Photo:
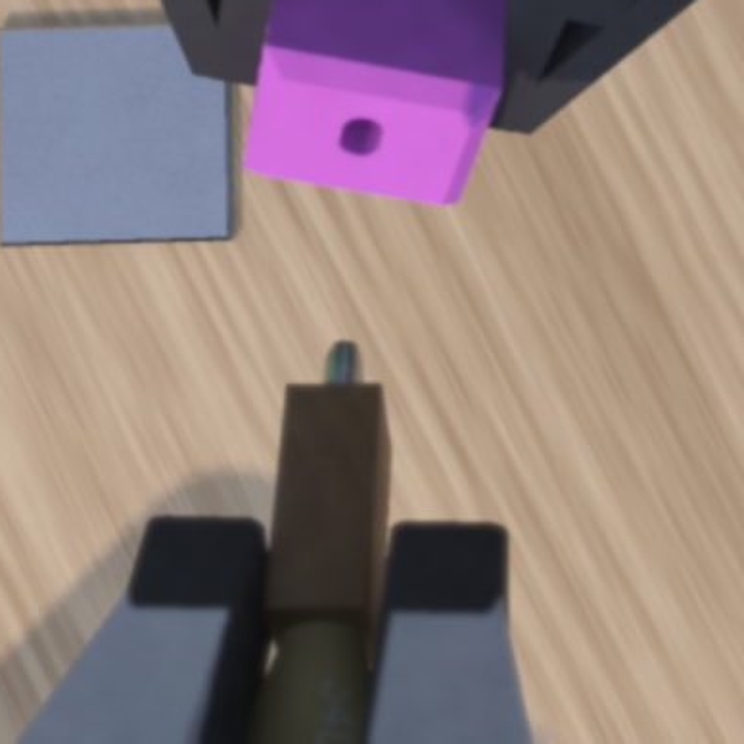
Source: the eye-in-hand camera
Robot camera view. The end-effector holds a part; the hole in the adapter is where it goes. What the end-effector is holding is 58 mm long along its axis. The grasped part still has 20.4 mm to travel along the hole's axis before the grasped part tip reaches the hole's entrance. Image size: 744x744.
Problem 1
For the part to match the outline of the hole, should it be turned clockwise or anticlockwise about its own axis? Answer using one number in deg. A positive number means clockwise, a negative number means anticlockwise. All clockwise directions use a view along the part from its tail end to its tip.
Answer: +15

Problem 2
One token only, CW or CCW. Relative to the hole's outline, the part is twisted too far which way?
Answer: CCW

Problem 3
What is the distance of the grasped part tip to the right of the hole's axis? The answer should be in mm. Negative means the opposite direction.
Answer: +0.5

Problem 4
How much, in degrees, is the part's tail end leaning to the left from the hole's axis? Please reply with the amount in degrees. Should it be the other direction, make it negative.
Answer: -1

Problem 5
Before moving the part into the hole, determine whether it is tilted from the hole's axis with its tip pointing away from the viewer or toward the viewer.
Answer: Away

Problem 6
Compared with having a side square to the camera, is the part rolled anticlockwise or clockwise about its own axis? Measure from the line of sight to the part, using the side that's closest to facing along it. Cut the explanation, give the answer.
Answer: Anticlockwise

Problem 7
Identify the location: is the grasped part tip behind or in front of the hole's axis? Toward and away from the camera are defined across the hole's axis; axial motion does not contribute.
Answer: In front

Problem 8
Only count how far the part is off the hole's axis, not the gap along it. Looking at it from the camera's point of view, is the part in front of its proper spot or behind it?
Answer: front

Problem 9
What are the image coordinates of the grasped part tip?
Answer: [346, 352]

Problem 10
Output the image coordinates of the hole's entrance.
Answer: [361, 138]

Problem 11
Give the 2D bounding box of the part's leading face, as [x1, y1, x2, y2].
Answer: [331, 340, 360, 364]

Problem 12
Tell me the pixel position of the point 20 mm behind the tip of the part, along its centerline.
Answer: [321, 663]

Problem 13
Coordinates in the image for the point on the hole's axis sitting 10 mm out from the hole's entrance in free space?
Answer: [349, 254]

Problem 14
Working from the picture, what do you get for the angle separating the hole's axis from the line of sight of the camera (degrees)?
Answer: 53°

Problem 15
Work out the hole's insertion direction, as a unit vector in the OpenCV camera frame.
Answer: [0.00, -0.82, 0.57]

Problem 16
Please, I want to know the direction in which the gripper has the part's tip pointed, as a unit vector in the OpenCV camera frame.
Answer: [-0.02, -0.80, 0.59]

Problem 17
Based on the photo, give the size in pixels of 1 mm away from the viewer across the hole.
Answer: 8.5

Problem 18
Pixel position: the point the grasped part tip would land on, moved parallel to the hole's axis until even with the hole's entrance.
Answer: [372, 96]
